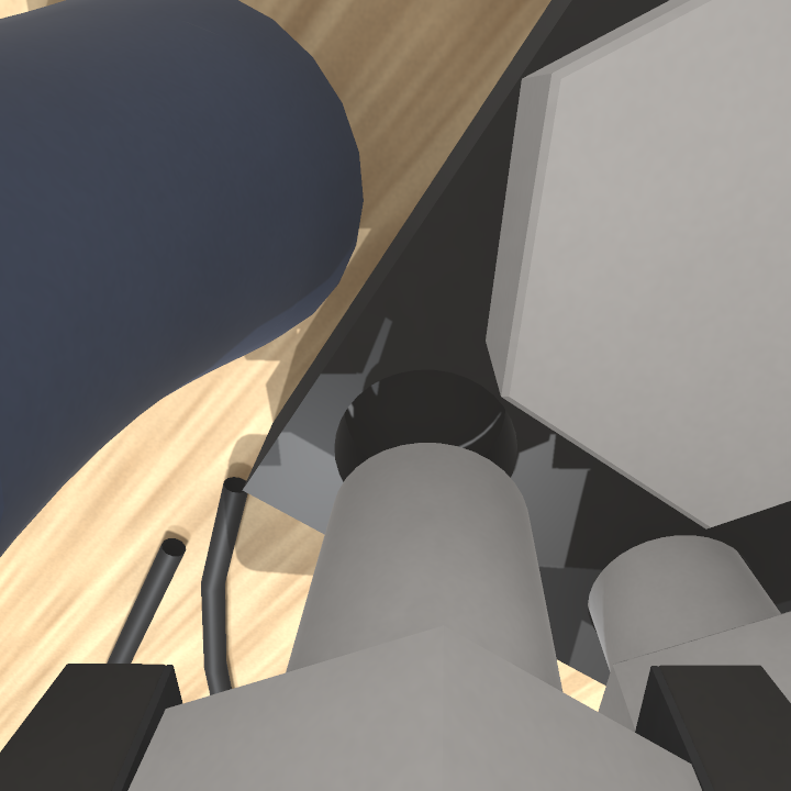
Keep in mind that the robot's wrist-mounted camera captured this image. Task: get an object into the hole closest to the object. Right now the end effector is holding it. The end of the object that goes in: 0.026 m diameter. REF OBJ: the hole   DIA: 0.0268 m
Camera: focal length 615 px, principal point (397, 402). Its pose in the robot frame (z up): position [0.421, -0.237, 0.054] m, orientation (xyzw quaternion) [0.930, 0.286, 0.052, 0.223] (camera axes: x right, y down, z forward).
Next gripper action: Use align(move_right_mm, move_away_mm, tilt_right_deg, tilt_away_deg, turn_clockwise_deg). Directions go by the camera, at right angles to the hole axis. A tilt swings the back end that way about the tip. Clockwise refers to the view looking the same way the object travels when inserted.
align(-0.3, -4.0, 2, 0, 0)
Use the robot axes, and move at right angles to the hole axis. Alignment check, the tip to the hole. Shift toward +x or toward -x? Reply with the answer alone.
-x
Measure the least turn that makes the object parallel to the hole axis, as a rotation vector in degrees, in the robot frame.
[-1, 2, 0]
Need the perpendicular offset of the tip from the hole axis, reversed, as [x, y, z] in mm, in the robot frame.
[-2.6, 3.1, 0.0]
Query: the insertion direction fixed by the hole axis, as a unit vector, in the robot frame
[0.00, 0.00, -1.00]
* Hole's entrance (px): (425, 453)
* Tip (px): (429, 528)
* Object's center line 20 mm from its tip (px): (423, 650)
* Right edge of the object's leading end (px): (529, 529)
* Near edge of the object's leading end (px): (427, 442)
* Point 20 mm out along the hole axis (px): (427, 541)
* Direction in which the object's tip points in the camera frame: [0.07, -0.44, 0.89]
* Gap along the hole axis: 12.3 mm
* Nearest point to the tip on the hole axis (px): (426, 503)
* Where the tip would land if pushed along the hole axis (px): (428, 476)
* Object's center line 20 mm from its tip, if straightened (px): (432, 650)
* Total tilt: 2°
